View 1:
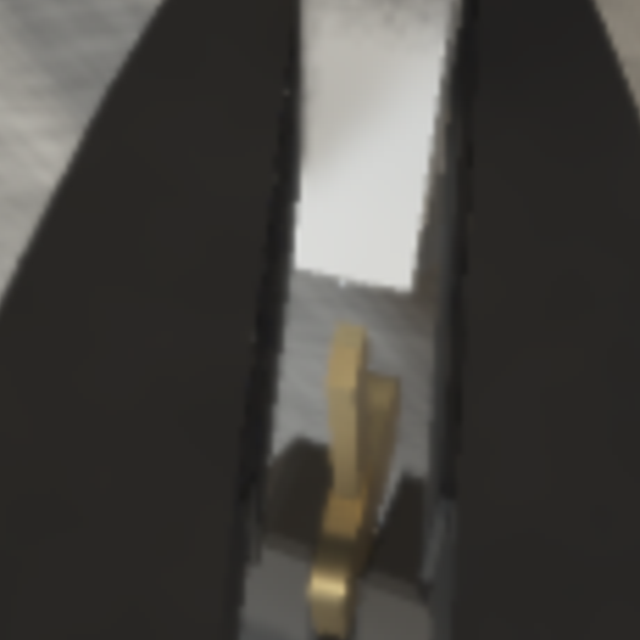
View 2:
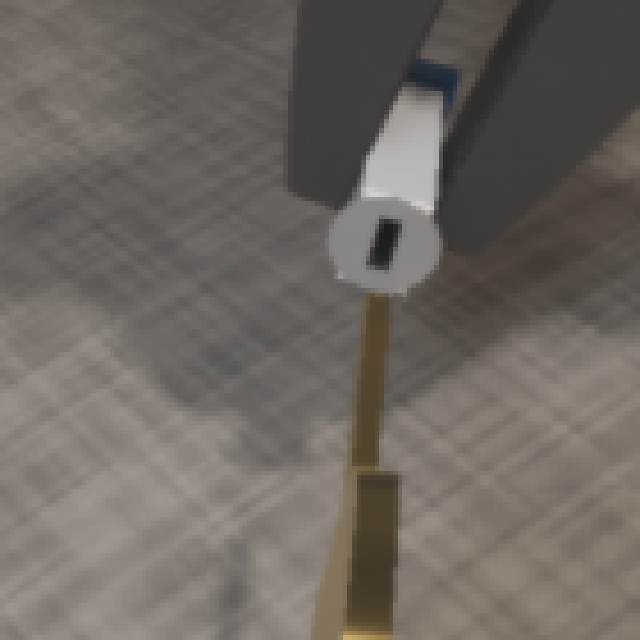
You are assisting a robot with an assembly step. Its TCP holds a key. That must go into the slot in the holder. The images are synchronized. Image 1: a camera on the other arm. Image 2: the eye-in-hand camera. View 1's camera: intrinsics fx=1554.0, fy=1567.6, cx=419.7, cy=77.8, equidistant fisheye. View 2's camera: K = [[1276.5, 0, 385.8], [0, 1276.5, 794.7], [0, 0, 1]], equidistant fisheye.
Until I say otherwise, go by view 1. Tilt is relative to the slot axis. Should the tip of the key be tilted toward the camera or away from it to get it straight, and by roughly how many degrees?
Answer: Away from the camera, 6°
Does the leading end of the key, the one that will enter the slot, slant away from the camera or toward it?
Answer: toward
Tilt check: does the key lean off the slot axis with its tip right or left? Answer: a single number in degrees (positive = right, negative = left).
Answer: -3
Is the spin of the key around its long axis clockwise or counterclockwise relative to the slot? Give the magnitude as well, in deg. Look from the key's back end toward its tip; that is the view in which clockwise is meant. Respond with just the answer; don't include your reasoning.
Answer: 2° counterclockwise
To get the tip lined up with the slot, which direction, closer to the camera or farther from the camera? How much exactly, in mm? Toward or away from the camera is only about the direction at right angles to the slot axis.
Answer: 1.9 mm farther
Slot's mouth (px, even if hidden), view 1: (369, 209)
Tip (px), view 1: (349, 335)
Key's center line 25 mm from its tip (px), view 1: (354, 446)
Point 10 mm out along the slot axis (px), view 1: (362, 284)
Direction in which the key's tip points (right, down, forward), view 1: [0.02, -0.55, -0.84]
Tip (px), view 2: (375, 299)
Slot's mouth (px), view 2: (384, 244)
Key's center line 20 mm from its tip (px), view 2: (362, 440)
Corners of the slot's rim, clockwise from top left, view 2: (380, 216), (403, 222), (388, 272), (365, 266)
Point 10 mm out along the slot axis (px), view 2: (377, 292)
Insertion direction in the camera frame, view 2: [0.06, -0.81, 0.58]
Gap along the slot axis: 14.6 mm
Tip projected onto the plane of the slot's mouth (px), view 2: (385, 229)
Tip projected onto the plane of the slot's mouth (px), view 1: (357, 231)
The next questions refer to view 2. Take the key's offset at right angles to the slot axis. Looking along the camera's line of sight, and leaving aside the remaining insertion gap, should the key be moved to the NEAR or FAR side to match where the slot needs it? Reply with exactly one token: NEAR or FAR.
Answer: FAR
